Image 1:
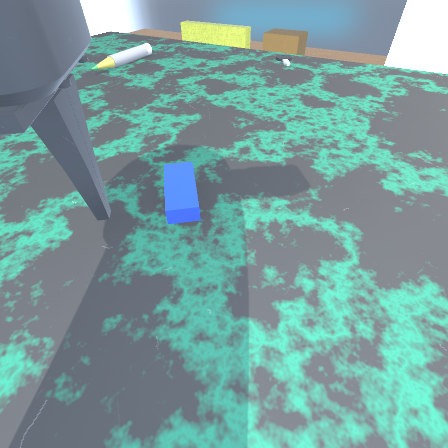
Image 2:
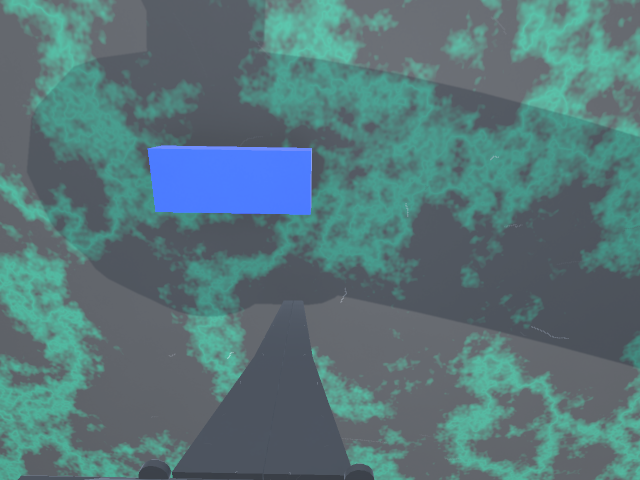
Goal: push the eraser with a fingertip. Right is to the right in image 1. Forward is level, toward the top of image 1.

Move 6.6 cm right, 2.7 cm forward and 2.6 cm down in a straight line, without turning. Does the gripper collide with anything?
Yes
